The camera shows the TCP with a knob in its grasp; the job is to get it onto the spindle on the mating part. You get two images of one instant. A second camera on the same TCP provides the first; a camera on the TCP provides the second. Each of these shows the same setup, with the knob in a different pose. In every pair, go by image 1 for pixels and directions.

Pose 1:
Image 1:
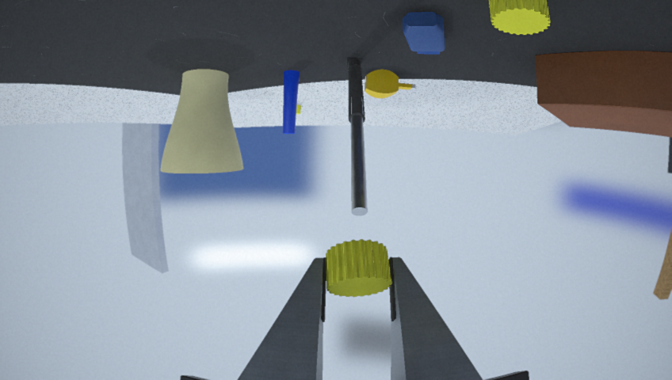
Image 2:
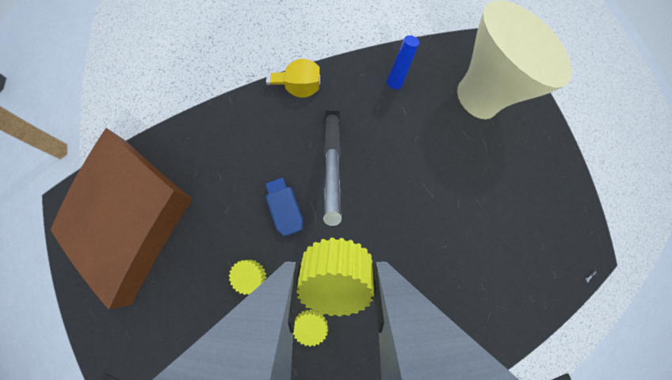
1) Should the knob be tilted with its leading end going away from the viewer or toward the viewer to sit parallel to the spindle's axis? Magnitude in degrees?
toward, 2 degrees
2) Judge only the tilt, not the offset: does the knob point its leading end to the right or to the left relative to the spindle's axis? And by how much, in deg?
left, 4 degrees
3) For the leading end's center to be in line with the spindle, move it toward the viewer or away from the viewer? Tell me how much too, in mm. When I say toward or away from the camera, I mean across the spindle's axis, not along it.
away, 3.3 mm
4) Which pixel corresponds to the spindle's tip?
(359,211)

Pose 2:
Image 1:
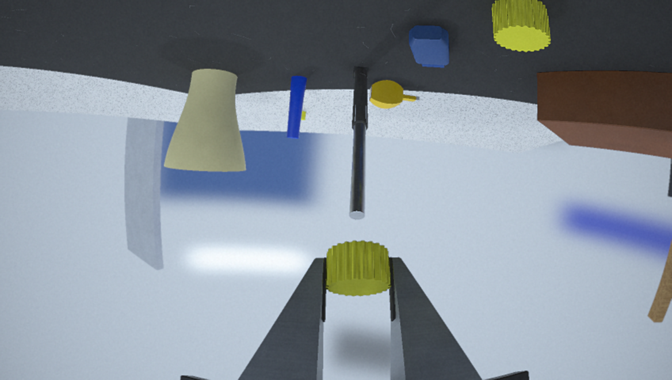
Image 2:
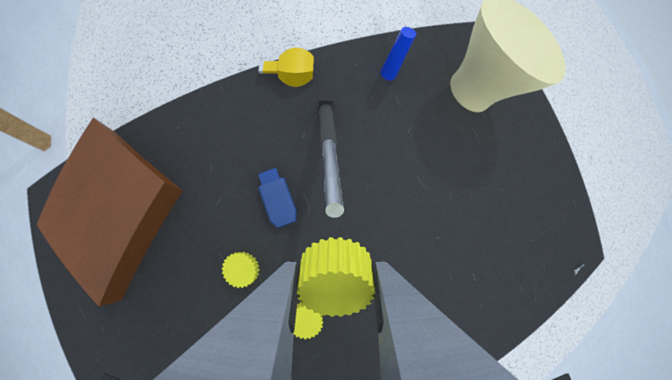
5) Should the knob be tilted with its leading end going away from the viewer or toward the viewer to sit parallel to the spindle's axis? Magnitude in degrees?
away, 1 degree
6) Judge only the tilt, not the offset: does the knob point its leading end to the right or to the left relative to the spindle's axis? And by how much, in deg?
left, 3 degrees
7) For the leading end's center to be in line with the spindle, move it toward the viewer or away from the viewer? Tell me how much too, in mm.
away, 6.3 mm
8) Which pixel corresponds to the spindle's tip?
(357,215)
